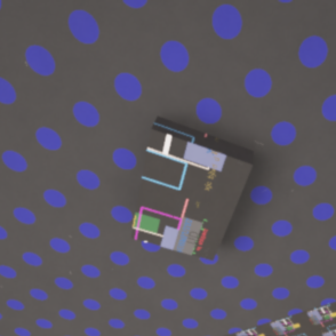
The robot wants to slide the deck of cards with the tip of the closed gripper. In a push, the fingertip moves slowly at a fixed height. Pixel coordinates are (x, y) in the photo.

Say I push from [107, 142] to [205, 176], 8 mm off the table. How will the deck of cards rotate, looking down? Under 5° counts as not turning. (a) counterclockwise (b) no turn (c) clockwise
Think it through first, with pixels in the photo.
In the photo, it goes mostly right.
The center of mass is at [188, 197].
The push's line passes above the center of mass.
Pushing right, above the center of mass, turns it clockwise.
Answer: c
